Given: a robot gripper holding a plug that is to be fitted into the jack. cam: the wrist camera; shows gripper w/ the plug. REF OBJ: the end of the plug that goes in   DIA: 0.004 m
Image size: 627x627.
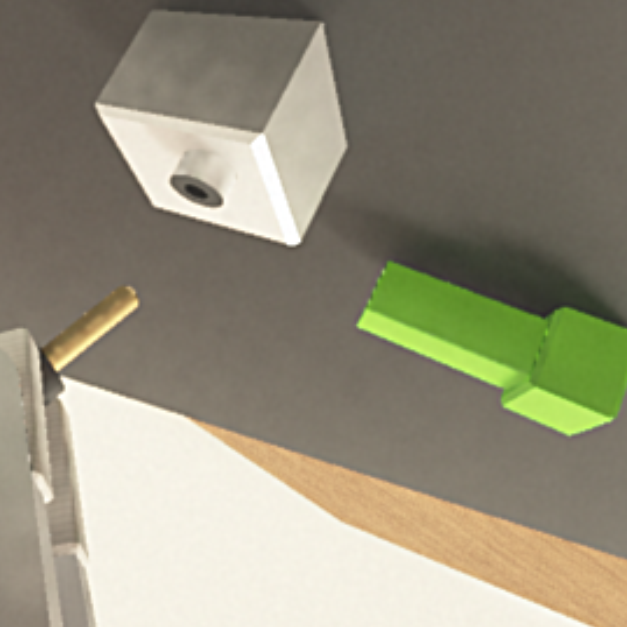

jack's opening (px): [196, 191]
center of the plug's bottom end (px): [131, 293]
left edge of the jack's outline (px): [184, 185]
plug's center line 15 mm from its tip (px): [58, 351]
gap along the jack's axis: 19.8 mm
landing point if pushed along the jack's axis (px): [188, 190]
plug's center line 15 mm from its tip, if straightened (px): [85, 377]

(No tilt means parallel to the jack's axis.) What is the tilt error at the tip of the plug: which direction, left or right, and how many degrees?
Right, 21°

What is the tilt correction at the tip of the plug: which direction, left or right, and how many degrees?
Left, 21°

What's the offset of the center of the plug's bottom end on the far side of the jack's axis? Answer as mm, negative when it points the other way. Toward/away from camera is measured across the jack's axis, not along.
0.9

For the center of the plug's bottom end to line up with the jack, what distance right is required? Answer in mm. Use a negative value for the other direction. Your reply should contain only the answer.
1.2

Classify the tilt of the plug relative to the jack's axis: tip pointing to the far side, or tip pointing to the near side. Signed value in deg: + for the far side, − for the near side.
8

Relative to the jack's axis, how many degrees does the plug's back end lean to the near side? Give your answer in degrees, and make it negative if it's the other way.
8
